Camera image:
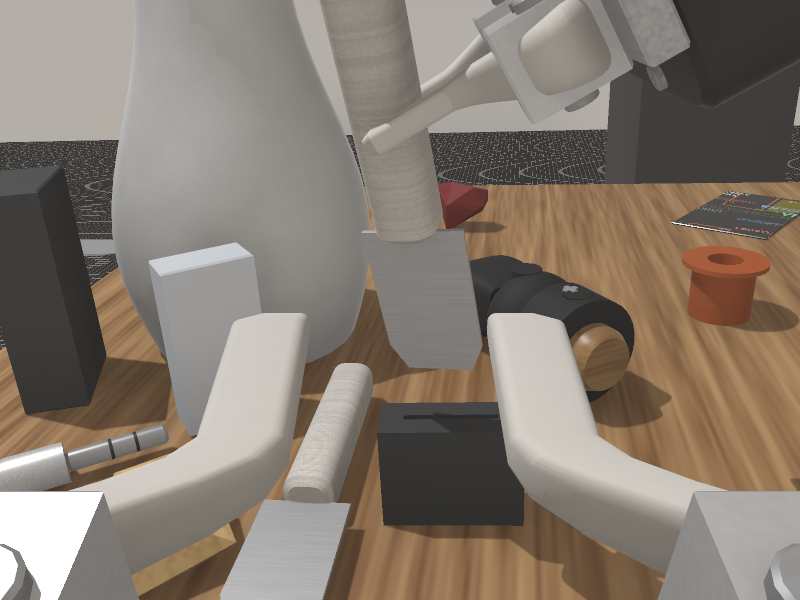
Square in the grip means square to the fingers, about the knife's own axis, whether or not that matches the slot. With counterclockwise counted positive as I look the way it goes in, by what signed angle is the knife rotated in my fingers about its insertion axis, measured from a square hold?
-14°

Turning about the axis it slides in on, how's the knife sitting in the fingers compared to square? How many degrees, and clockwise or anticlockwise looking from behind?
14 degrees clockwise

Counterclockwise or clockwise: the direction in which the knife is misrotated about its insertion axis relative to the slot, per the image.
clockwise

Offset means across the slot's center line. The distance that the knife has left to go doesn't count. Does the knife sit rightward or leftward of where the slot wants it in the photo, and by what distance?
Leftward, 2 mm

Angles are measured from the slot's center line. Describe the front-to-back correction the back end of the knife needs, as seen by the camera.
Leaning away from the camera

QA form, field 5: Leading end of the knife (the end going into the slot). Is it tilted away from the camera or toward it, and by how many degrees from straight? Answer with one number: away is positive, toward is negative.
14°

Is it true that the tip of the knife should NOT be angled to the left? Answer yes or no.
no

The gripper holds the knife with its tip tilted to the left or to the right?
The tip is tilted to the right.

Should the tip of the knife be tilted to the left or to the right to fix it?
The tip should be tilted to the left.

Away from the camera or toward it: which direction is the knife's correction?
Toward the camera.
